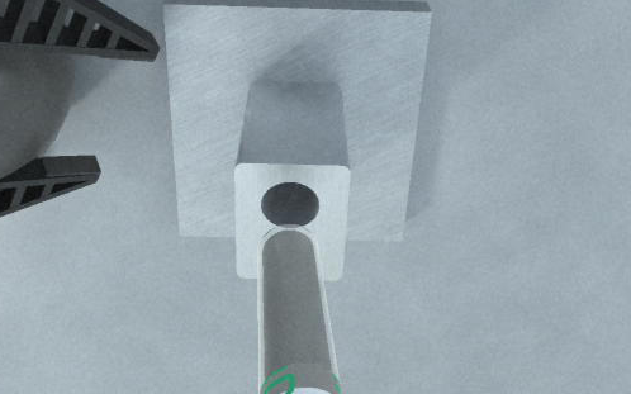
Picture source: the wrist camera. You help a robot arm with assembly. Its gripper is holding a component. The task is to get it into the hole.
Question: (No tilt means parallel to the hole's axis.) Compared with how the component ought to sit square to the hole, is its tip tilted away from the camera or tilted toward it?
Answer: Away from the camera
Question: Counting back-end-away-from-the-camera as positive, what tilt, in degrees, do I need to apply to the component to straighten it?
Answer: 8.9 degrees
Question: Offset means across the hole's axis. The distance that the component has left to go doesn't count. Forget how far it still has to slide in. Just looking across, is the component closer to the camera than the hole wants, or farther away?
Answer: closer
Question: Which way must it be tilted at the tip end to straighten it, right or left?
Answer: right
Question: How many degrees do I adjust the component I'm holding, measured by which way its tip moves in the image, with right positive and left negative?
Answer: 4.5°
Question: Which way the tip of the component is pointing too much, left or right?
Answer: It points too much to the left.
